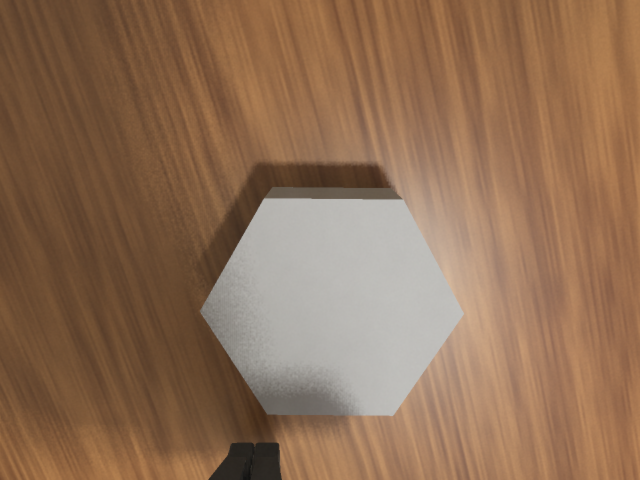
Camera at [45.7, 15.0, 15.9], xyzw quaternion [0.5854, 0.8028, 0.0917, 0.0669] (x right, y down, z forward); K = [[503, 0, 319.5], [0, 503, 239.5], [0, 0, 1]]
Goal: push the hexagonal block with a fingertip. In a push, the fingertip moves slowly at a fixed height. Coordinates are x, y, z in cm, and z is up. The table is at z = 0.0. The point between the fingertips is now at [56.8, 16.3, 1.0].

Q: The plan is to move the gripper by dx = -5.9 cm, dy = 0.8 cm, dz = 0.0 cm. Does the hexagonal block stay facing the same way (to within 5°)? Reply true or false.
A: true
